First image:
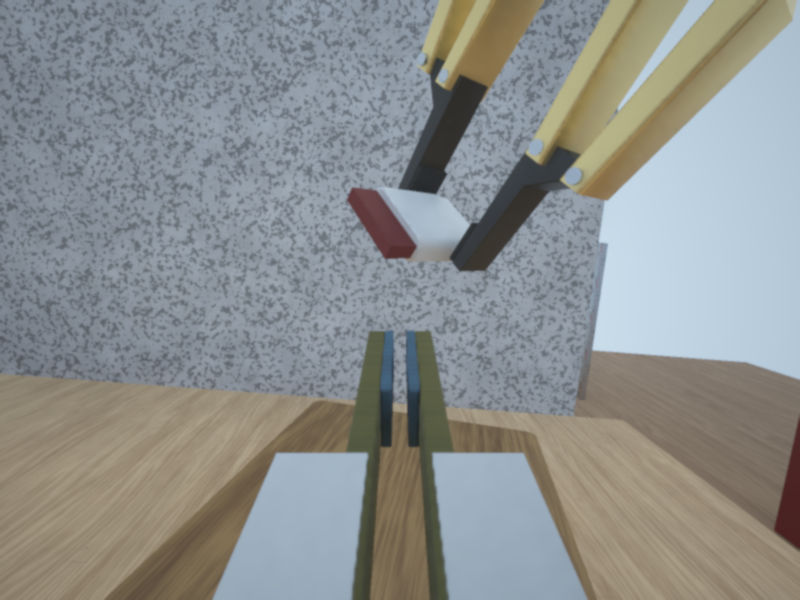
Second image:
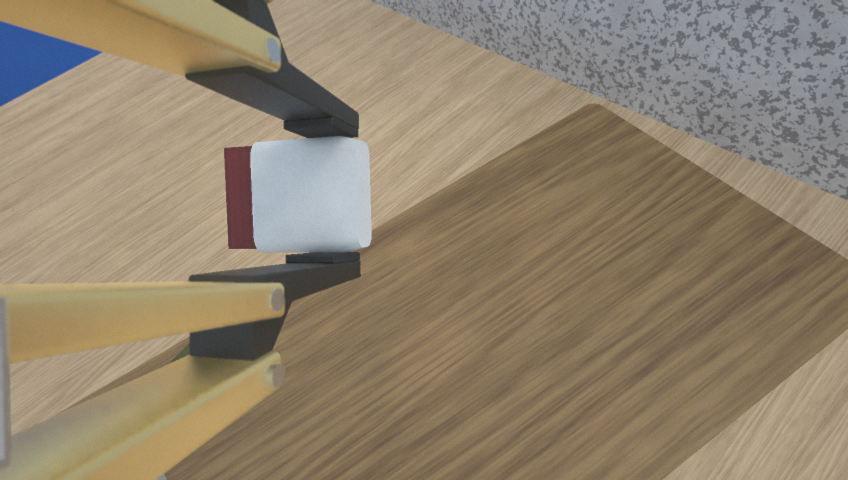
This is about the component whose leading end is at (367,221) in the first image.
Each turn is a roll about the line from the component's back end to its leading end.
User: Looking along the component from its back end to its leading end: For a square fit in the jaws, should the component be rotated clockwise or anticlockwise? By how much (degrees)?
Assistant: 2° clockwise
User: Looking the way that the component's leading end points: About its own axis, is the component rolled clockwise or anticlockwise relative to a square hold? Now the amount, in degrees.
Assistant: 2° anticlockwise
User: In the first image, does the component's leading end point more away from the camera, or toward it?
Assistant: toward
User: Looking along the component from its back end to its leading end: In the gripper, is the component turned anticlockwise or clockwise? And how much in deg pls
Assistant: 2° anticlockwise
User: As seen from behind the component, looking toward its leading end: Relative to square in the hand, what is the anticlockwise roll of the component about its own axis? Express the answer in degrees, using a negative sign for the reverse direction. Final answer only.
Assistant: 2
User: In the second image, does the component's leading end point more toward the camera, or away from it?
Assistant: away
